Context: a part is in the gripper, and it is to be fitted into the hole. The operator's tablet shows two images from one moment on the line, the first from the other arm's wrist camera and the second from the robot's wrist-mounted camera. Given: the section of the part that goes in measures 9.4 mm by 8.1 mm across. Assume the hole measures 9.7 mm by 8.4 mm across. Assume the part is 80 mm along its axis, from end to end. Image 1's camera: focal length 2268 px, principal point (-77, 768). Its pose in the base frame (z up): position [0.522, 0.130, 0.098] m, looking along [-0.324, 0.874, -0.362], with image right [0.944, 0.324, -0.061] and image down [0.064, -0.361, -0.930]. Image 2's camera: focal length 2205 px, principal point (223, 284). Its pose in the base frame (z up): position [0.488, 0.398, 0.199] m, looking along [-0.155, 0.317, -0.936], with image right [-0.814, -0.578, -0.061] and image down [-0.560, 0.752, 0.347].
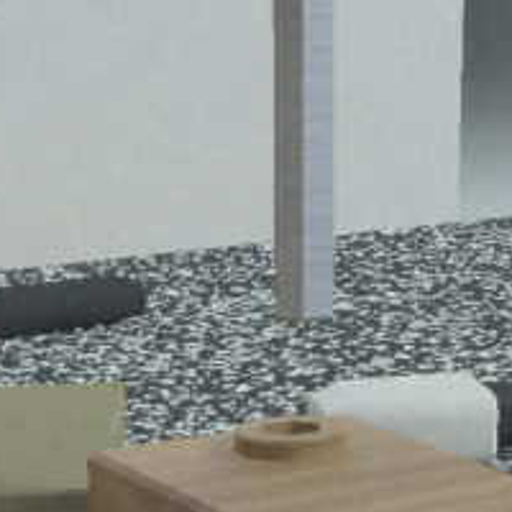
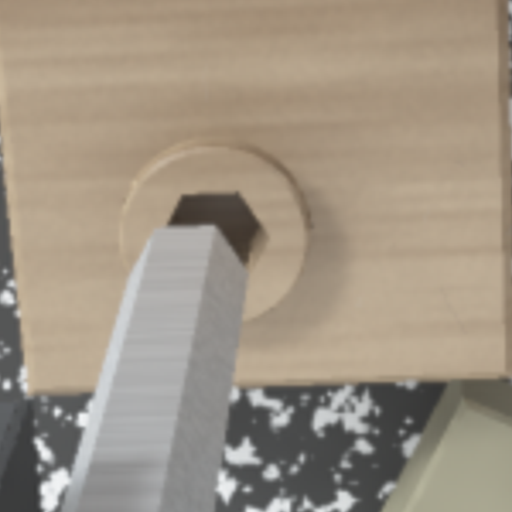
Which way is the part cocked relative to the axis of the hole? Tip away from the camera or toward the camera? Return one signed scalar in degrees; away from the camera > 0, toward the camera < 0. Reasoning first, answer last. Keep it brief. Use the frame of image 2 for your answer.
Tip at (189, 273)
30 mm back along its center line: (154, 430)
If it were straight, that would be at (154, 430)
The difference has a component of 0.0 px away from the camera
At about 13.92 px/mm, that's 0.0 / 13.92 = 0.0 mm
Its rear end leans asin(0.0 / 30) = 0° that way
Answer: 0
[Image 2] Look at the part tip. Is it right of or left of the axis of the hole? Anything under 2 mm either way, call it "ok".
ok
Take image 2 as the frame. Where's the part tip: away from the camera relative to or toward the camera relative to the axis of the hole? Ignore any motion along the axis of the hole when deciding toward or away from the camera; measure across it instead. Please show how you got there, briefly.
Image 2: tip at (189, 273), hole at (213, 239)
Image 1: tip at (304, 317), hole at (290, 428)
Let g be the gap along the axis, d the offset away from image 2's camera, and s the offset to the right in image 2
s ≈ -1.4 mm
In image 2 it looks 3.0 mm out along the axis: 0.33 g + 0.94 d + 0.01 s = 3.0
In image 1 it looks 15.5 mm out along the axis: 0.97 g + 0.22 d - 0.05 s = 15.5
Solving: g = 16.5 mm, d = -2.6 mm
Answer: Toward
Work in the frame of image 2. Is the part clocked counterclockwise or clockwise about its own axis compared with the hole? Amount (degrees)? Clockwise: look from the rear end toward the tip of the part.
0°
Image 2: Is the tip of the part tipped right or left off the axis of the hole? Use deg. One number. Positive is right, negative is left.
0
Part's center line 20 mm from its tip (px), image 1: (304, 173)
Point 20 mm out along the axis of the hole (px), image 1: (290, 290)
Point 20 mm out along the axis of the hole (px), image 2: (196, 324)
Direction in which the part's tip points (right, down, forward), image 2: [0.06, -0.35, 0.94]
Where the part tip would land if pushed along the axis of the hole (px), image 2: (203, 207)
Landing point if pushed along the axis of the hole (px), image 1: (304, 431)
